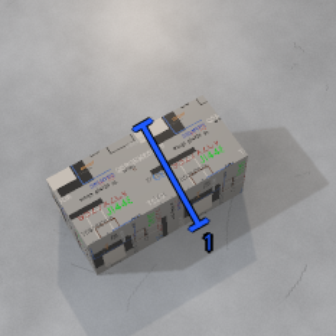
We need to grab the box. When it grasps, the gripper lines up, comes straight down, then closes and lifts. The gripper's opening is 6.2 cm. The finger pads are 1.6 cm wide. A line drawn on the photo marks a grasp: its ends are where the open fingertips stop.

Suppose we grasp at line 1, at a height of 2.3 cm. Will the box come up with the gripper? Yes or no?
Yes
